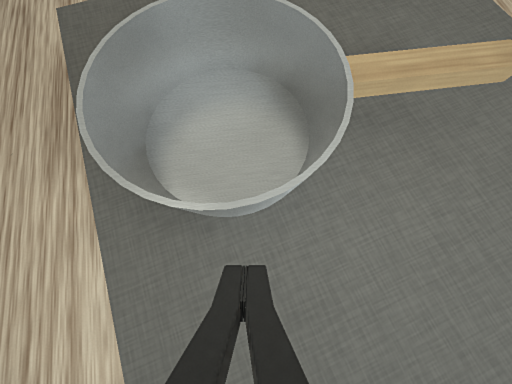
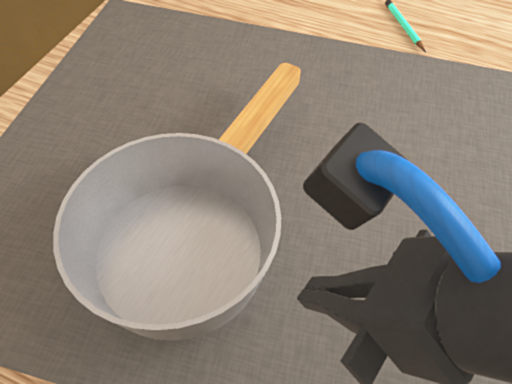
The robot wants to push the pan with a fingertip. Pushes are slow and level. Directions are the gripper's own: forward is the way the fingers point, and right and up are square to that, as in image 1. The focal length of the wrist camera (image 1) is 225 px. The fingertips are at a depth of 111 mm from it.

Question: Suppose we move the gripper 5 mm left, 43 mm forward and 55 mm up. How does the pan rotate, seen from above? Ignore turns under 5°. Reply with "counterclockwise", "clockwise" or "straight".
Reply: straight
